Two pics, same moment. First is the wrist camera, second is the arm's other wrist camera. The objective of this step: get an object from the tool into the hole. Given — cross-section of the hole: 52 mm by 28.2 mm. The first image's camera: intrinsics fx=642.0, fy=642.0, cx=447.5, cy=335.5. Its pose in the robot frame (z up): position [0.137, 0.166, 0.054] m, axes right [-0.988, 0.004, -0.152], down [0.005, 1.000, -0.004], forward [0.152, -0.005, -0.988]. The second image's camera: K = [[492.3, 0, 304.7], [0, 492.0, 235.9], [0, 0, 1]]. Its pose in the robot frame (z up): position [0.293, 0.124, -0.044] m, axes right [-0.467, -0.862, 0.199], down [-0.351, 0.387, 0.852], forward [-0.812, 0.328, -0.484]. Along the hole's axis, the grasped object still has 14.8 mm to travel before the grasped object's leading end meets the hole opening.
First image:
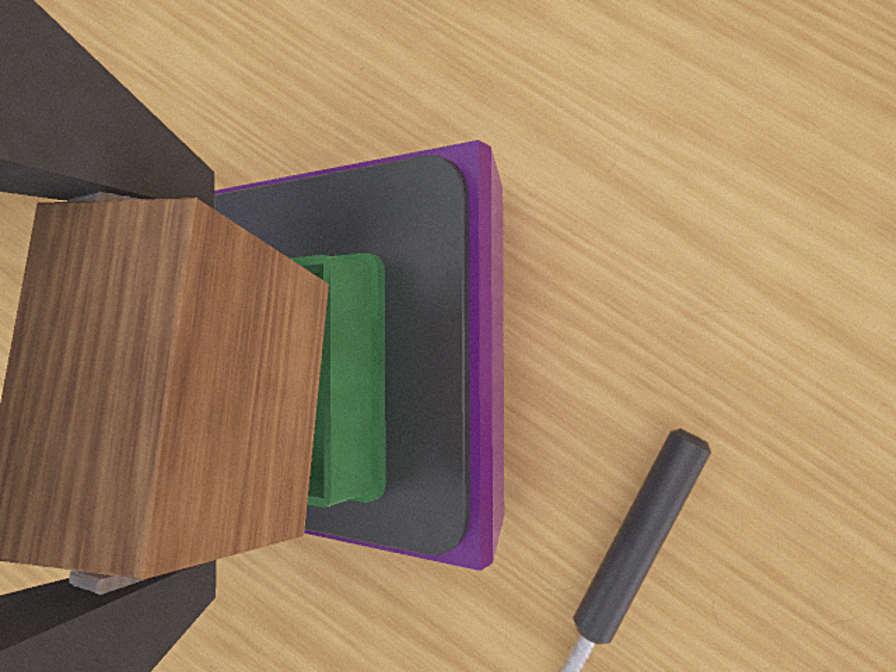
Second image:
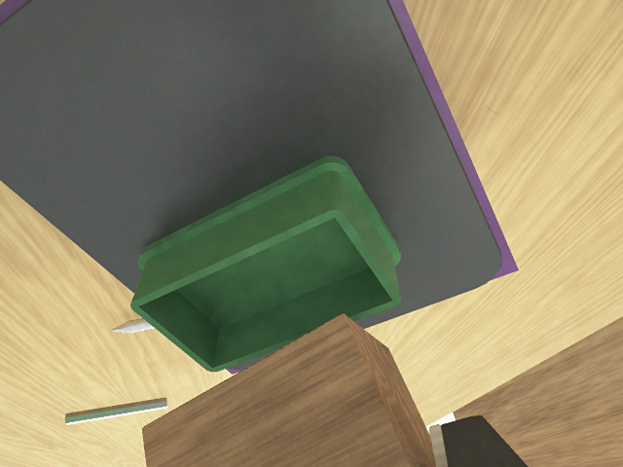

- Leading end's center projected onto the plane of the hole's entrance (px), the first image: (309, 397)
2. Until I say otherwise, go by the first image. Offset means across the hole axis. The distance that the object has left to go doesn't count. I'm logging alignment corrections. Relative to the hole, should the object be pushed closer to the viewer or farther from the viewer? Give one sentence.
It should be pushed farther from the viewer.
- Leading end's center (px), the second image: (270, 384)
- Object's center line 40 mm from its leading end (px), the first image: (119, 380)
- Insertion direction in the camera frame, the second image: [0.00, -0.65, 0.76]
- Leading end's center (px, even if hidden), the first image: (257, 402)
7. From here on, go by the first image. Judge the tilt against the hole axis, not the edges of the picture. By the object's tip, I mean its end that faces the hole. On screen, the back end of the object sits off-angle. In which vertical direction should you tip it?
Down
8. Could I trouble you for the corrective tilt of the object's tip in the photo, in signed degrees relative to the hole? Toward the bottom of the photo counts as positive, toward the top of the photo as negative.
-8.3°
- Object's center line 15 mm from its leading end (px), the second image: (290, 452)
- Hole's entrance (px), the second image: (264, 303)
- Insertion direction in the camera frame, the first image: [0.53, 0.00, 0.85]
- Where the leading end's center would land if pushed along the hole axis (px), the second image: (273, 331)
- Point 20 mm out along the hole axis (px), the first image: (205, 384)
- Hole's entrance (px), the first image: (278, 379)
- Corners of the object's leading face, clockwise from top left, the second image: (144, 425), (341, 313), (385, 347), (216, 438)
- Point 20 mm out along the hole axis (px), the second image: (258, 378)
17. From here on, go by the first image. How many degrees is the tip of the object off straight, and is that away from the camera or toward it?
19.9°, away from the camera
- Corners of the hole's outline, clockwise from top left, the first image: (237, 271), (323, 263), (324, 498), (237, 483)
